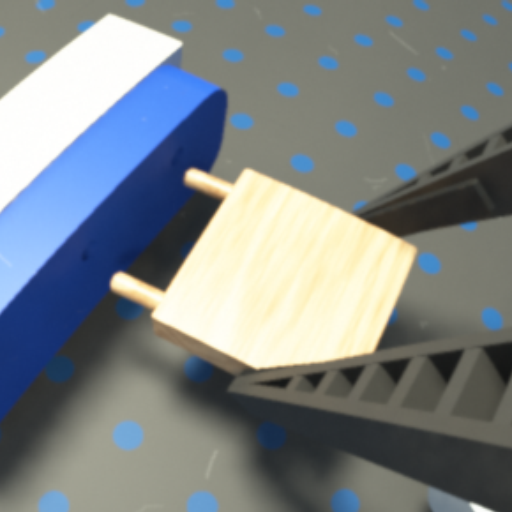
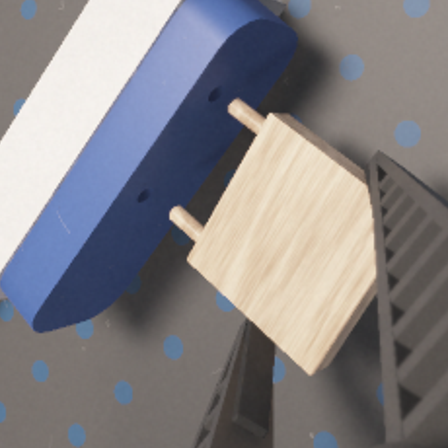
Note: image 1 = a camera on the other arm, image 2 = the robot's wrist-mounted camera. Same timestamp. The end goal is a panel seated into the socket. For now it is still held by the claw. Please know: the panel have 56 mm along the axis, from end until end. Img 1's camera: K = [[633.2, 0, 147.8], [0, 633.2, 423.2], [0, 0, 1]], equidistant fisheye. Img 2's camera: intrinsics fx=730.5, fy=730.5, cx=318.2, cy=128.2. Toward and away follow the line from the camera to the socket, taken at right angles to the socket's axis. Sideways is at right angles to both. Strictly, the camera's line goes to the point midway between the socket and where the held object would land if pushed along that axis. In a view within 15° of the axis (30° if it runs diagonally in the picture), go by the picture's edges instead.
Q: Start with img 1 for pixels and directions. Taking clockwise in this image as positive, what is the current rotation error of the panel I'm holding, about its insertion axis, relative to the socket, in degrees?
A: -3°

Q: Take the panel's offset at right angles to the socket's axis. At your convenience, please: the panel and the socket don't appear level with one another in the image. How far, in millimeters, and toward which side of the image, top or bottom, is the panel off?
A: Toward the bottom, 3 mm

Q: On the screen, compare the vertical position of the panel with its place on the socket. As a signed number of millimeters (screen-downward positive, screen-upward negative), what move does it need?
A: -3 mm

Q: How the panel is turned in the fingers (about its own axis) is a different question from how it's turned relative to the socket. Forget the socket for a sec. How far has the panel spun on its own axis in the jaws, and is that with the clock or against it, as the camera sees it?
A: 3 degrees against the clock

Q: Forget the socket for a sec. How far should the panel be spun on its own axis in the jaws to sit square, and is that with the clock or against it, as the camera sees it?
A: 3 degrees with the clock

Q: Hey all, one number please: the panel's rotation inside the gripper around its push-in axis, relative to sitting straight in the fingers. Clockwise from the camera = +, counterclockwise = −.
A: -3°

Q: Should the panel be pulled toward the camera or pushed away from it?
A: pulled

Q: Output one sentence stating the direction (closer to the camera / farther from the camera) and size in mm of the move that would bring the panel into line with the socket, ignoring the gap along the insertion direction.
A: Move it 4 mm closer to the camera.

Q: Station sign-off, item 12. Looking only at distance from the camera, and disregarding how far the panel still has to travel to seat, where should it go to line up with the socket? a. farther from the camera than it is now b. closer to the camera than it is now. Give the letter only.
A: b

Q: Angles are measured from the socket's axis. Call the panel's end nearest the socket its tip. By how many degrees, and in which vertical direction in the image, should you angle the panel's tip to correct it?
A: 6° up

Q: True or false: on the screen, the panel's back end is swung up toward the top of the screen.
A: True

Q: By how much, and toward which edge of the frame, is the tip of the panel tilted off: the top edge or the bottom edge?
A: 6° toward the bottom edge
